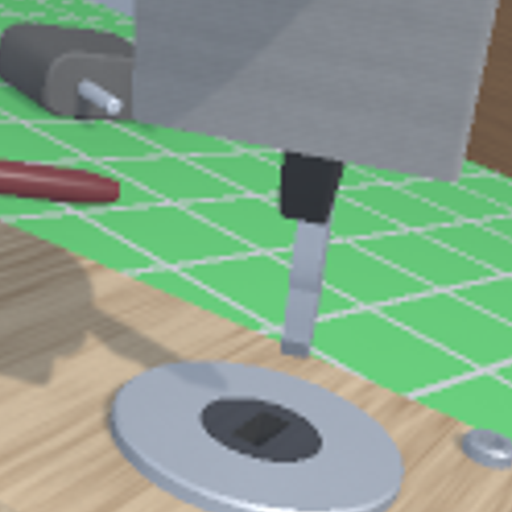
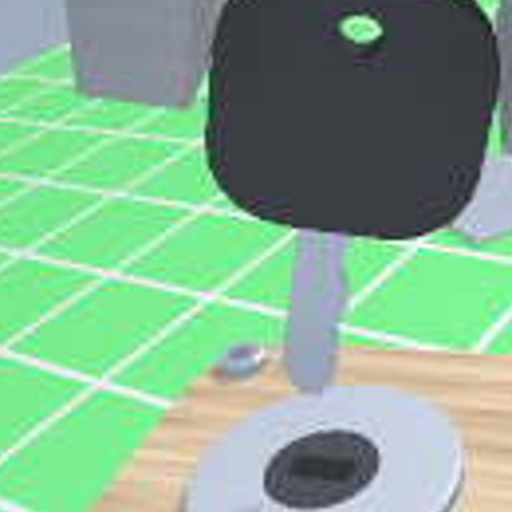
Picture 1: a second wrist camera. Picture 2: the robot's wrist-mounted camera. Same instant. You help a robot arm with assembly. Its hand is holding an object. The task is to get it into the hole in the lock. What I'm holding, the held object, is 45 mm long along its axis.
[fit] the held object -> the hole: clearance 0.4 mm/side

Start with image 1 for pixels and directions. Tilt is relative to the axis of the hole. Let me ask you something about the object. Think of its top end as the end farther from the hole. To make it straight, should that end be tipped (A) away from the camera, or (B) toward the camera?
A

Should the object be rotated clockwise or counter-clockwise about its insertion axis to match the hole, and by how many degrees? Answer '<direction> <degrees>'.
clockwise 18

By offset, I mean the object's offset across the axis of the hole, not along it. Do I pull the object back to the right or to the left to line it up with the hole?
left

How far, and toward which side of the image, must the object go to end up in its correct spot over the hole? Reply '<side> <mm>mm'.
left 1.3mm

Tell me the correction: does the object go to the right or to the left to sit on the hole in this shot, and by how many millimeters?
To the left, 1.3 millimeters

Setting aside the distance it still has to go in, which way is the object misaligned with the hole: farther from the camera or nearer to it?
Nearer

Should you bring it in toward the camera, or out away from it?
Out away from it

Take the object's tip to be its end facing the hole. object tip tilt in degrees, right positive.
6

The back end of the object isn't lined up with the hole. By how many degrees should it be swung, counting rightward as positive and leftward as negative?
+6°

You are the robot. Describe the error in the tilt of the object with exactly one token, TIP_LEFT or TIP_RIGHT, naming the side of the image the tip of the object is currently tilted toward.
TIP_RIGHT
